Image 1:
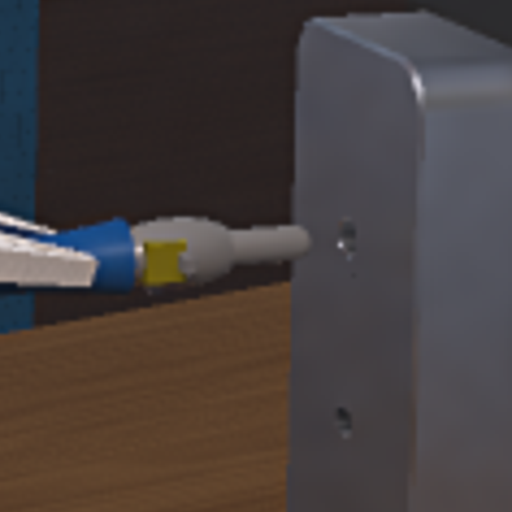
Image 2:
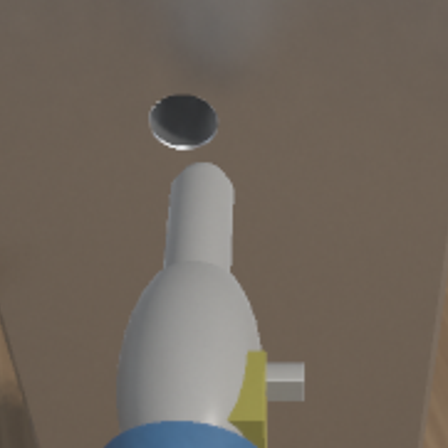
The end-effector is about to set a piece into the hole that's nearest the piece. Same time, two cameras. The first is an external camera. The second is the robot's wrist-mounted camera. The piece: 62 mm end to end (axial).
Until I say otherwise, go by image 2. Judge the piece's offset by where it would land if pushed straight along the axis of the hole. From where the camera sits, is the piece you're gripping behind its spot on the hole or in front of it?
In front

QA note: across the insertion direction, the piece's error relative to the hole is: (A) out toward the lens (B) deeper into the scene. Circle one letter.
A

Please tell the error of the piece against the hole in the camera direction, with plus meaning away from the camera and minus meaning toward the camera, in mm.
-0.7 mm

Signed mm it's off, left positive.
-2.2 mm
